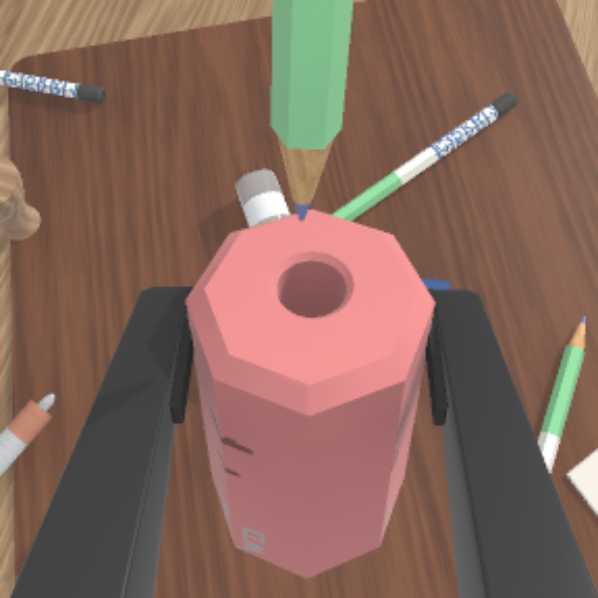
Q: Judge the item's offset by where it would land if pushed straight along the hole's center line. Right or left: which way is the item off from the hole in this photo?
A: It's off to the left.
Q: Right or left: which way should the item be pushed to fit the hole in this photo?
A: It should be pushed to the right.
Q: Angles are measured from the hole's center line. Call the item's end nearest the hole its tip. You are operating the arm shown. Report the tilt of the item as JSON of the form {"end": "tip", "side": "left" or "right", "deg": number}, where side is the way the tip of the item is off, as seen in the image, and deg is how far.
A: {"end": "tip", "side": "left", "deg": 2}
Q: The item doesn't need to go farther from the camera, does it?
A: No, it doesn't.
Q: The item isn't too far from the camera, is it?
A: Yes, it is.
